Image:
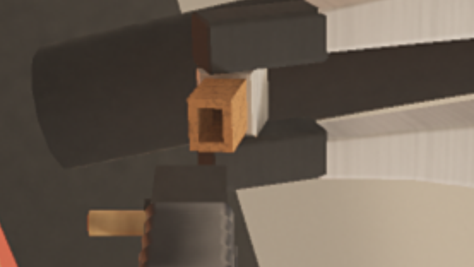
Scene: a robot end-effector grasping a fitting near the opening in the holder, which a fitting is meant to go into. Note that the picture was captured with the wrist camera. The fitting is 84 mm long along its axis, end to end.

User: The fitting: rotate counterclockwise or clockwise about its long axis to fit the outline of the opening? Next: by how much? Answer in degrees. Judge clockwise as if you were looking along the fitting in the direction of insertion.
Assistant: Counterclockwise, 2°

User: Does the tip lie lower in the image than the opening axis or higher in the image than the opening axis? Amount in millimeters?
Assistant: Lower, 4.3 mm

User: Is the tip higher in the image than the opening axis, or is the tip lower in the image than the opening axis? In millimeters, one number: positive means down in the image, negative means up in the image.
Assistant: 4.3

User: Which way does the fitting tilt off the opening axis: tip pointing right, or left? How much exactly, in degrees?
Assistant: Left, 12°

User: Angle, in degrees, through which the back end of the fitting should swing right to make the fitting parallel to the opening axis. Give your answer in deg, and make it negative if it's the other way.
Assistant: -12

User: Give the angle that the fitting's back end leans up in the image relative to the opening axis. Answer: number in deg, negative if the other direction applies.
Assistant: 0

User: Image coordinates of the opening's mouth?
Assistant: (210, 125)

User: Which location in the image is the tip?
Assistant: (192, 177)

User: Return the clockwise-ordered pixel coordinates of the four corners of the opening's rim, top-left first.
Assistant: (196, 107), (222, 108), (223, 143), (198, 142)

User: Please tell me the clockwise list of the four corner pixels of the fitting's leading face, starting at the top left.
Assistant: (184, 166), (201, 166), (201, 188), (184, 188)

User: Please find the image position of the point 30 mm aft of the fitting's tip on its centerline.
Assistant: (189, 249)

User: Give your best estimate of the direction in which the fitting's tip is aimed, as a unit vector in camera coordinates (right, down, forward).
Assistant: [0.00, -0.44, 0.90]

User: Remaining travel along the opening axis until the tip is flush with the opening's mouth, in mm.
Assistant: 14.0 mm

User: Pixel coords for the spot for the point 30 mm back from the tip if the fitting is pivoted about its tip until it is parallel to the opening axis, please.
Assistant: (144, 247)

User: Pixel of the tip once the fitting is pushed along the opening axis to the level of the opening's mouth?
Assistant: (211, 149)
